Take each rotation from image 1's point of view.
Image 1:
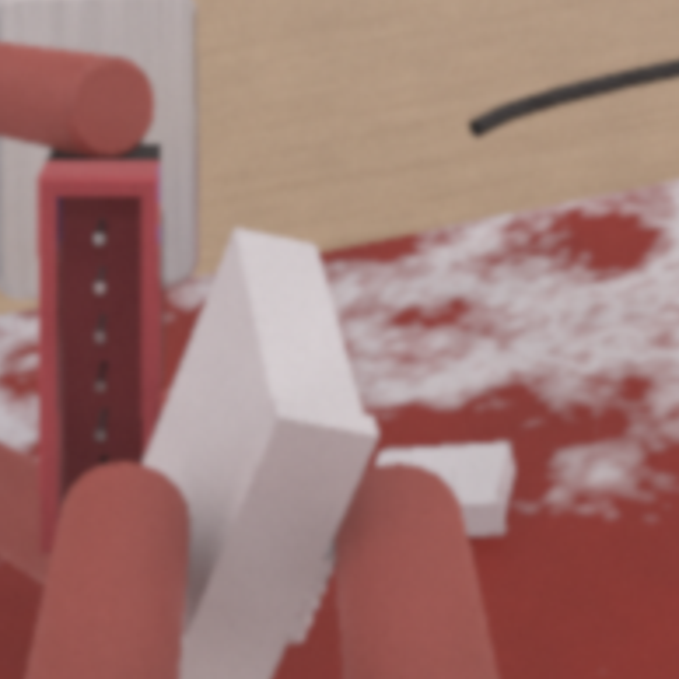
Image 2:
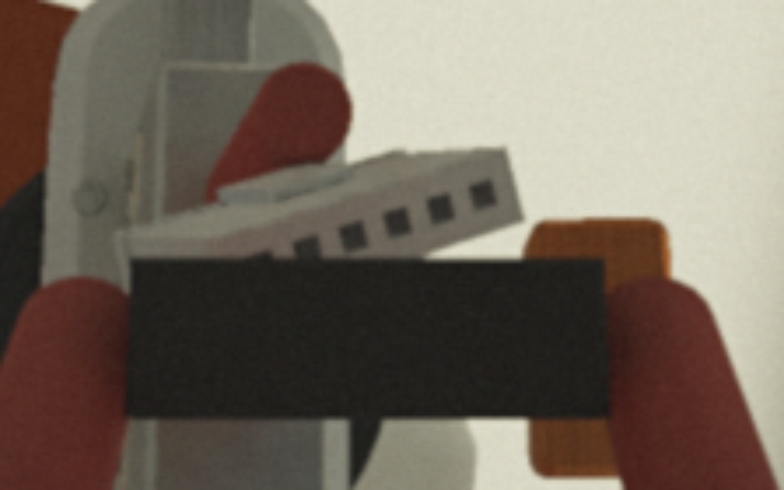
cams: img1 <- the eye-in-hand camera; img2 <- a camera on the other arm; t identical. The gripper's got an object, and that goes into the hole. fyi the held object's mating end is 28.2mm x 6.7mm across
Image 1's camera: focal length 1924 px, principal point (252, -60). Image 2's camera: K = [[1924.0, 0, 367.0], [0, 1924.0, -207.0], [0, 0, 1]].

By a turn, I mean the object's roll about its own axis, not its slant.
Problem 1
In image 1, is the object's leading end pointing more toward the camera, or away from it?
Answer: Away
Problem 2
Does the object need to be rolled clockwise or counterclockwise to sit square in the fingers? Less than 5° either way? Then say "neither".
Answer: Counterclockwise
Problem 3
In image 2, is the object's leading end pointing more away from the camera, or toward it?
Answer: Toward
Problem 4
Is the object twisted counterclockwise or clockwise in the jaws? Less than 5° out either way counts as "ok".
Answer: Clockwise
